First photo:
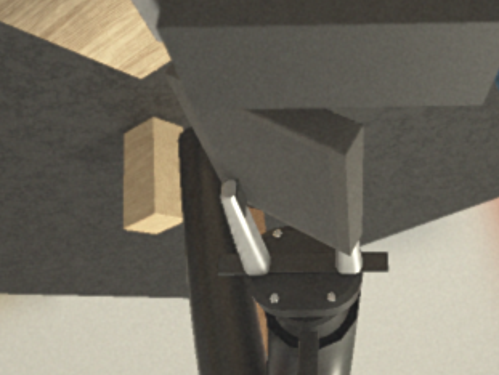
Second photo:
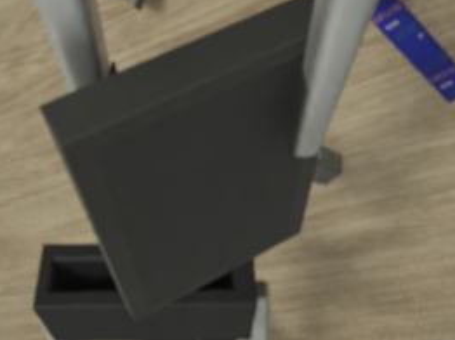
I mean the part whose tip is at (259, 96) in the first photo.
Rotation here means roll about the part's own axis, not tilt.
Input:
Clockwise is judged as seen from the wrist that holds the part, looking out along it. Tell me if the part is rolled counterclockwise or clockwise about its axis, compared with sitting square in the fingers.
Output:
Counterclockwise
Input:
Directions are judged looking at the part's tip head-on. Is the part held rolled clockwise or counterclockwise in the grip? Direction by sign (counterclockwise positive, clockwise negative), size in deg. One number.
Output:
-28.8
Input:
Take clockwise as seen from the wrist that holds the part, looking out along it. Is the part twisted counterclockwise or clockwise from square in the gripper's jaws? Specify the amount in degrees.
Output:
28.8° counterclockwise
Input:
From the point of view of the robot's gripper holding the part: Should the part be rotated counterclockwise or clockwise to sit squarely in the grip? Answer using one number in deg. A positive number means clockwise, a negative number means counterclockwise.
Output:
+28.8
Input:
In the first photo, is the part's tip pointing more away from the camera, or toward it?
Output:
Toward
